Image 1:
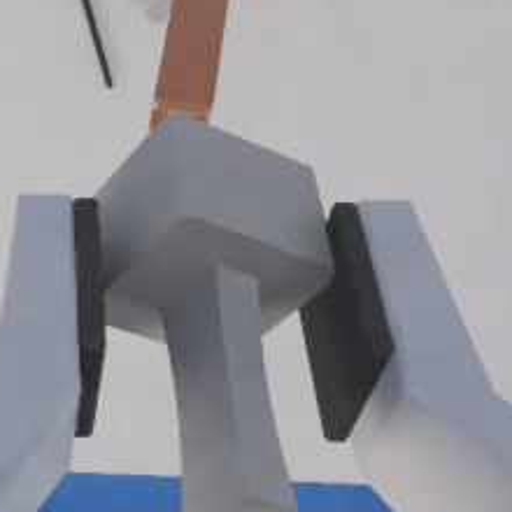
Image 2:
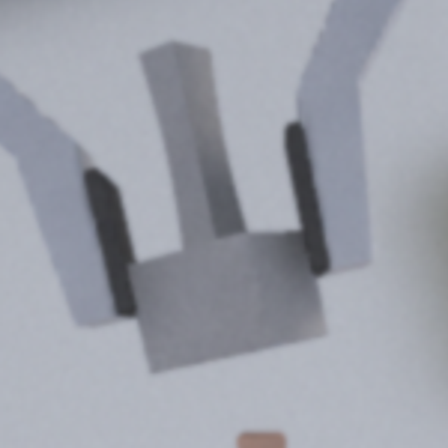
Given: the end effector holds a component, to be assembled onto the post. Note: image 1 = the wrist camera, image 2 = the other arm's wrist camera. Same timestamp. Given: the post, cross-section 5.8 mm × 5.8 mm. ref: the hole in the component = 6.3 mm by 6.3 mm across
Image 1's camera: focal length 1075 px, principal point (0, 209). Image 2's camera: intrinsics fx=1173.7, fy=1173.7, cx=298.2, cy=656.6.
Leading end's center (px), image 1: (193, 191)
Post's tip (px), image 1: (178, 127)
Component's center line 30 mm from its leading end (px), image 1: (234, 489)
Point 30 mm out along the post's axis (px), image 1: (133, 388)
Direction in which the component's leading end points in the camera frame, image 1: [0.01, -0.76, 0.65]
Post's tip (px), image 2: (262, 431)
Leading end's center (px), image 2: (241, 354)
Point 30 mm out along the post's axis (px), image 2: (260, 160)
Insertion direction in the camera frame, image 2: [0.00, 0.98, 0.21]
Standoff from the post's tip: 8.7 mm
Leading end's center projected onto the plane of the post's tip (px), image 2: (241, 431)
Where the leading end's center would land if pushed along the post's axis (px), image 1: (203, 123)
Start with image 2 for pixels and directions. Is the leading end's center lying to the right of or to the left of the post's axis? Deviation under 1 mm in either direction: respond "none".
Left
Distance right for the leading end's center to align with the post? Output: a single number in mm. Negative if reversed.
+2.4
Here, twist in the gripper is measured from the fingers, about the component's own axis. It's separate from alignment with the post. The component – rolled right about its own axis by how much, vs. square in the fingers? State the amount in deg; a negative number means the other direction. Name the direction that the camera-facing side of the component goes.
-27
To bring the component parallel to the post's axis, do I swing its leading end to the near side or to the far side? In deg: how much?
Near side, 2°
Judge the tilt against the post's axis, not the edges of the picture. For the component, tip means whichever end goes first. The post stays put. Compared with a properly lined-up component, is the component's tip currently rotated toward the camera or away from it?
The tip is rotated 2° away from the camera.
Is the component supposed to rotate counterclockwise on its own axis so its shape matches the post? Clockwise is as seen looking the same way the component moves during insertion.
Yes
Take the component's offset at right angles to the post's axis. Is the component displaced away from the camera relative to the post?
No
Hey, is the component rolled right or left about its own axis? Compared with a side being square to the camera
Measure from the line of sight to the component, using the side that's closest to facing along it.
Left
